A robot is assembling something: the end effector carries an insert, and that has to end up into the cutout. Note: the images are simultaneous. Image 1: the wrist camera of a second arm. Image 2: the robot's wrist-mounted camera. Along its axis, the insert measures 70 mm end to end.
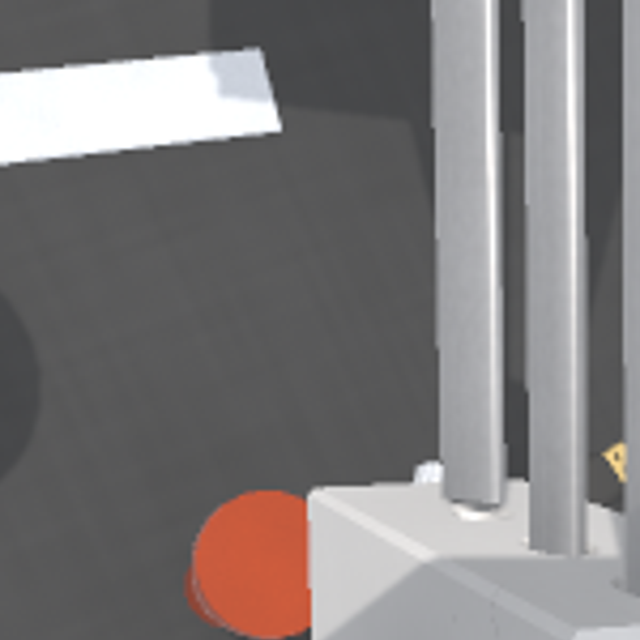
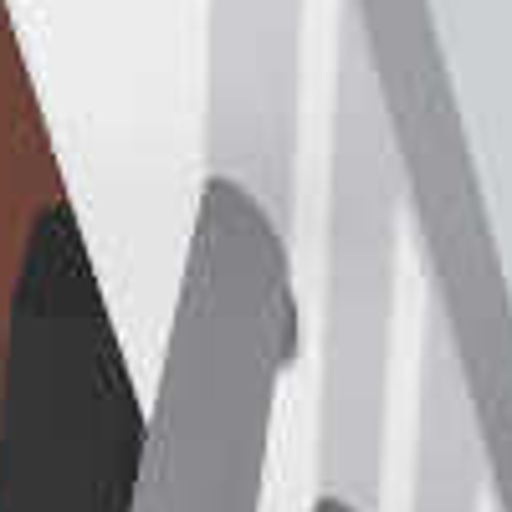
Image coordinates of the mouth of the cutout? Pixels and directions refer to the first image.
(481, 512)
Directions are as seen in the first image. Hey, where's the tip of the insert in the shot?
(472, 503)
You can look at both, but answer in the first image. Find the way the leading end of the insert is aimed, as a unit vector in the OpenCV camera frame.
[0.00, 0.99, 0.16]
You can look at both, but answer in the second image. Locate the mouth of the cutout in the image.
(259, 301)
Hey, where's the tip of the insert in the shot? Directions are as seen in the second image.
(247, 230)
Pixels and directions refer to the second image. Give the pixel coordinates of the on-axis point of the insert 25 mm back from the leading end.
(206, 457)
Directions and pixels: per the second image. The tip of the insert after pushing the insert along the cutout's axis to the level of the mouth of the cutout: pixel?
(247, 229)
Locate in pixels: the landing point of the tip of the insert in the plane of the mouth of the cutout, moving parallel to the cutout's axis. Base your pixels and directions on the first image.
(472, 505)
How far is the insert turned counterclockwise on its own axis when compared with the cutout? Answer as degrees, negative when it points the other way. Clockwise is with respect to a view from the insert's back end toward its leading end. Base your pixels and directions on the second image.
16
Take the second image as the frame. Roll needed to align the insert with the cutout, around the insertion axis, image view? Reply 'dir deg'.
cw 16
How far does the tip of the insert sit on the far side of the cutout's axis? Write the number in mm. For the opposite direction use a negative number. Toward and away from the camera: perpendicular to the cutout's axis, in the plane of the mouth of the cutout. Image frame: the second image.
-3.8
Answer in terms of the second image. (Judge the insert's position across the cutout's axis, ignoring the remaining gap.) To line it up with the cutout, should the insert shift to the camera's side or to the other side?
the other side
